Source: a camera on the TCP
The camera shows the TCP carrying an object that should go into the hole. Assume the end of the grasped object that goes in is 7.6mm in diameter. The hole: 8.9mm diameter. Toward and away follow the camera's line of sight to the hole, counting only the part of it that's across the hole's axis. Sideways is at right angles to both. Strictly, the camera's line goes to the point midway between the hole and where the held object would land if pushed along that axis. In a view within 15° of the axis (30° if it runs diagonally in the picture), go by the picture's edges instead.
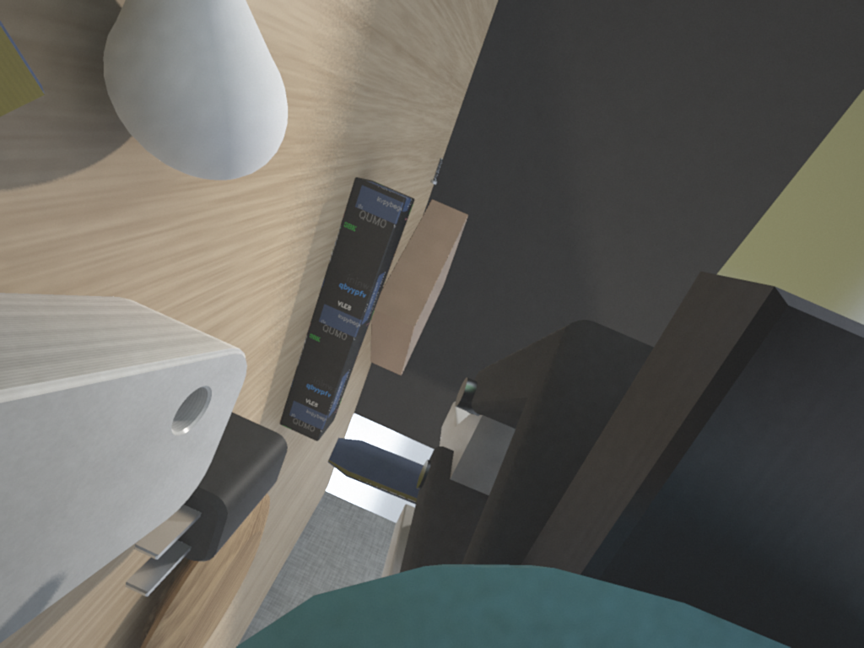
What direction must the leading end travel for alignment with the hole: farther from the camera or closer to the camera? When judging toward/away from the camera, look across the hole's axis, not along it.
Closer

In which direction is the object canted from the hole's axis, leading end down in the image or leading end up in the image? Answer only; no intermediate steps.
Down

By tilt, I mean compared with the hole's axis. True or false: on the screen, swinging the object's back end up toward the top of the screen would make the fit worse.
True

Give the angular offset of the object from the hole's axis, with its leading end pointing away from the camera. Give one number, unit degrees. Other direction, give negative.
-6

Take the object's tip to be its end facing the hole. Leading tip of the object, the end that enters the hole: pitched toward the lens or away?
Toward the lens

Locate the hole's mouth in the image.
(192, 410)

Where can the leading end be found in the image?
(333, 449)

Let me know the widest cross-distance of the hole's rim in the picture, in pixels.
53 px

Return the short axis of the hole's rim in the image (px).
21 px

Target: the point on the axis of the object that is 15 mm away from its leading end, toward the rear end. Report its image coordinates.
(400, 476)

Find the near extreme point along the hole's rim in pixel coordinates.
(182, 406)

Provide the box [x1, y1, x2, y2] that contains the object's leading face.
[327, 437, 338, 462]

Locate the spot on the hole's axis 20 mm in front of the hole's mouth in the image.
(289, 454)

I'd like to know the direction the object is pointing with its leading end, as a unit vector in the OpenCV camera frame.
[-0.91, -0.40, -0.09]

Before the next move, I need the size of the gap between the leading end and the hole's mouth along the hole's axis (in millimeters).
26 mm

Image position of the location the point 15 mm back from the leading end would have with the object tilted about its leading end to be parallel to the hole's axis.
(400, 480)
